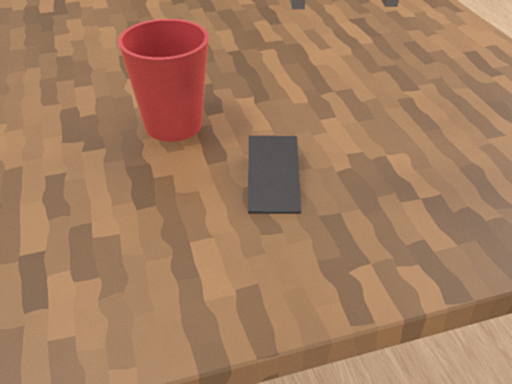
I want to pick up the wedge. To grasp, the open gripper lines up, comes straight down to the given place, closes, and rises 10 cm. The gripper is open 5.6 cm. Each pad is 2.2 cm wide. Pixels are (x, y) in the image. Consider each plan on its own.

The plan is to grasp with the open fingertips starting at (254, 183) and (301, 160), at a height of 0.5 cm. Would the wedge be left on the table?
Yes

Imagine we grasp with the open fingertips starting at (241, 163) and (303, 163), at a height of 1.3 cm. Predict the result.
It's held firmly, and lifts cleanly.

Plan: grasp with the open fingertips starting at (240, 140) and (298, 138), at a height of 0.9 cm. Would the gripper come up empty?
Yes
